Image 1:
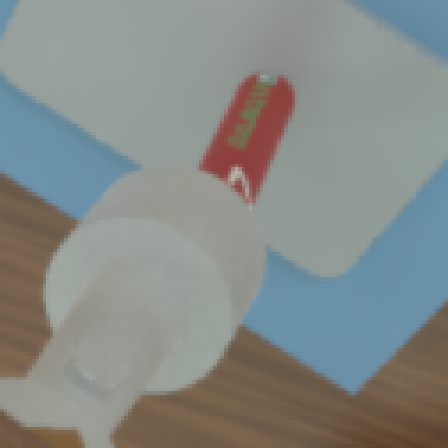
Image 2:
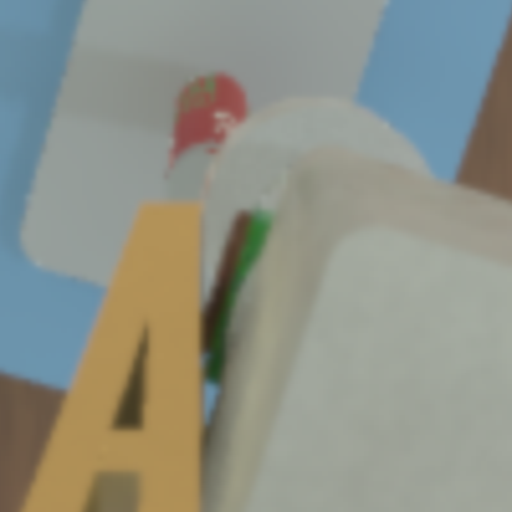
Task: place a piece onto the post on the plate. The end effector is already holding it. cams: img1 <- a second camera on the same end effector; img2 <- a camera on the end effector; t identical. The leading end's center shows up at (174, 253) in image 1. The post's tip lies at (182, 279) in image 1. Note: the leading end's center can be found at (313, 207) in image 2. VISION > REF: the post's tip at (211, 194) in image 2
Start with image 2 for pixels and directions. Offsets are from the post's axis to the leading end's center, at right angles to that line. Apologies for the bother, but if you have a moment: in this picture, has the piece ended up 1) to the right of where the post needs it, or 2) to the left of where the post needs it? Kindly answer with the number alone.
1
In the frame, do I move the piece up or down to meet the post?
down
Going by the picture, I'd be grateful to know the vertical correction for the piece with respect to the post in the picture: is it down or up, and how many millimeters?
Down, 1.0 mm
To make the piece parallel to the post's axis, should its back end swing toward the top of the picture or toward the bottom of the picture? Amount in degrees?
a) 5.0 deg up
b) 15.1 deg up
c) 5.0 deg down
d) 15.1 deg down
c
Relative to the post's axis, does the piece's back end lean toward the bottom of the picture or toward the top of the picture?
Up
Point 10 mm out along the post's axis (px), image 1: (162, 322)
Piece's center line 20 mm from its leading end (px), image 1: (112, 342)
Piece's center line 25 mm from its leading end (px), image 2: (333, 250)
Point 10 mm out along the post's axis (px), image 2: (211, 217)
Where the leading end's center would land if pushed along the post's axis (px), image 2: (307, 184)
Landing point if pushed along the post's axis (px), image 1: (195, 209)
